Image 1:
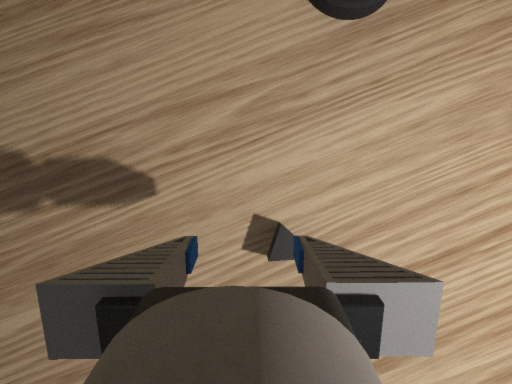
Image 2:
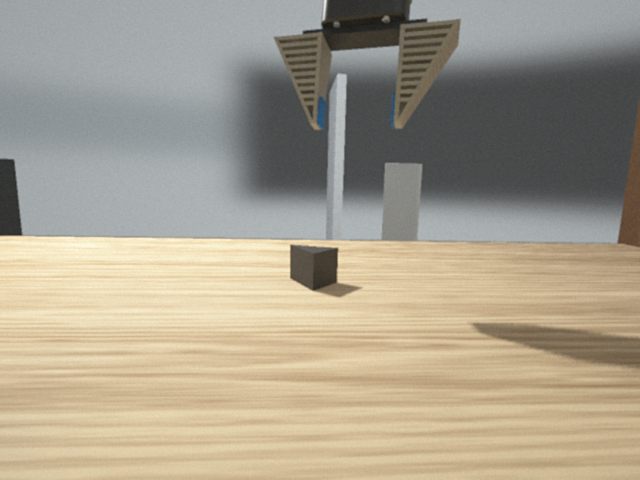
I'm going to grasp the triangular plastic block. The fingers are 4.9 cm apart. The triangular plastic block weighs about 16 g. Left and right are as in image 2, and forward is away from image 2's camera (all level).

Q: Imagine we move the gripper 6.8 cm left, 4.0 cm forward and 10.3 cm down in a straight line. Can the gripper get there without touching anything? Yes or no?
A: No
